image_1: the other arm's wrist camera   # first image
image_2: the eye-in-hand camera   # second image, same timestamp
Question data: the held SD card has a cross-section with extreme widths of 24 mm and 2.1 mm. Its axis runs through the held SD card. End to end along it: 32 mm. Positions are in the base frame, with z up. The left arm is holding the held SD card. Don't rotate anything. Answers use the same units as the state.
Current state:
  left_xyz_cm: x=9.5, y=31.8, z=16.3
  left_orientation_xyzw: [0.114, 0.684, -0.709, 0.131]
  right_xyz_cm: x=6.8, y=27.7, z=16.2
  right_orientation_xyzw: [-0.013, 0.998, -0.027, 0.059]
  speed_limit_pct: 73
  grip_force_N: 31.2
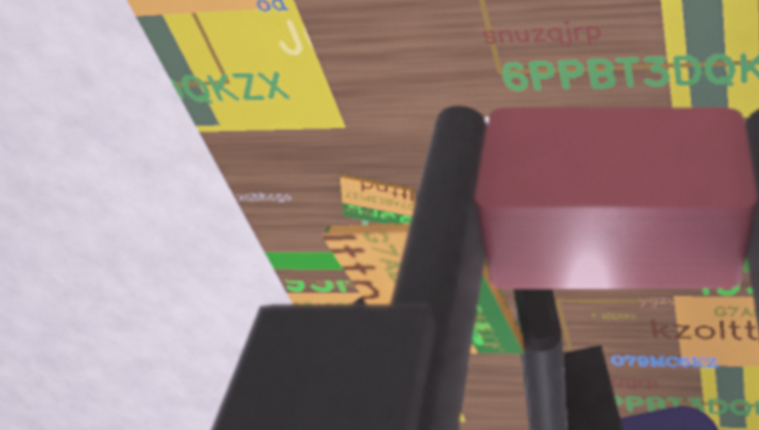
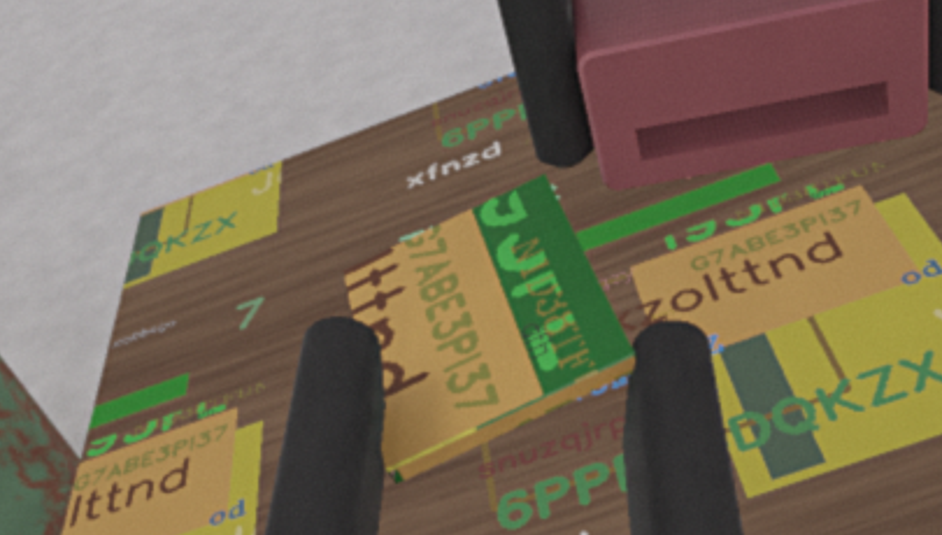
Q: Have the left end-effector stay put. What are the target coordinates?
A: x=9.5, y=31.8, z=16.3
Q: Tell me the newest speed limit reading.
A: 73%
